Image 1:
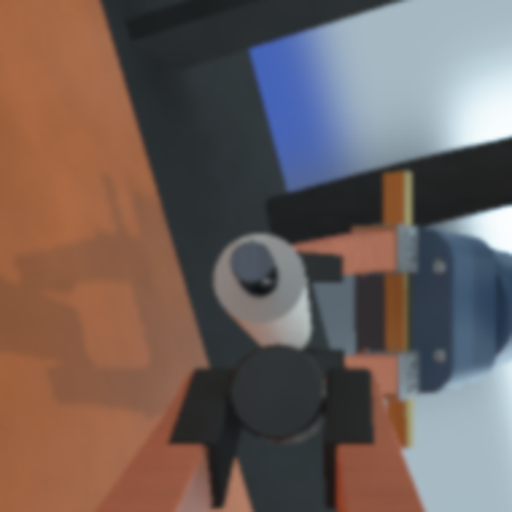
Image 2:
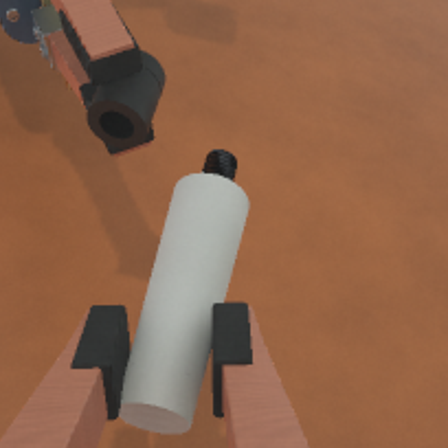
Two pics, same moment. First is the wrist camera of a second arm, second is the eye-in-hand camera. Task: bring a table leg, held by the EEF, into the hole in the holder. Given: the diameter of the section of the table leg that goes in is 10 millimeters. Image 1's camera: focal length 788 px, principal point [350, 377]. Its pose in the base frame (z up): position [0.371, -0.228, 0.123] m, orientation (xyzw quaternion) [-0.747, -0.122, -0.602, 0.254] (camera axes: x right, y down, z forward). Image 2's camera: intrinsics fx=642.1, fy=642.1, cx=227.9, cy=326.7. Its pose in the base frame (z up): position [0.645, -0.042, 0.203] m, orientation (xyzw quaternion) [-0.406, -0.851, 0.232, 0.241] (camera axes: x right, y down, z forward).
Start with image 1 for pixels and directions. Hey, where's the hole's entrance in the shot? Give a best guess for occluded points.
[287, 402]
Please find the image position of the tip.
[251, 261]
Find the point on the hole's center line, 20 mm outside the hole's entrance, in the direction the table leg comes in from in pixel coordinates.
[293, 408]
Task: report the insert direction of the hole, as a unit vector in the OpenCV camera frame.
[0.00, -0.11, -0.99]
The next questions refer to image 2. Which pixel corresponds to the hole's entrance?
[116, 125]
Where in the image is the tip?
[222, 160]
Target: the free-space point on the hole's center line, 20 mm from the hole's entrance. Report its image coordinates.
[97, 175]
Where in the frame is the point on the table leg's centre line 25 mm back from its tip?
[204, 224]
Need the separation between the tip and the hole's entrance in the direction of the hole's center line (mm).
0.6
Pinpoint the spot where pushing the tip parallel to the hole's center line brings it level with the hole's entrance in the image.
[222, 158]
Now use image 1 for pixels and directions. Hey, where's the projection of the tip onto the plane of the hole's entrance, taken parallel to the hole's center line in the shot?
[251, 261]
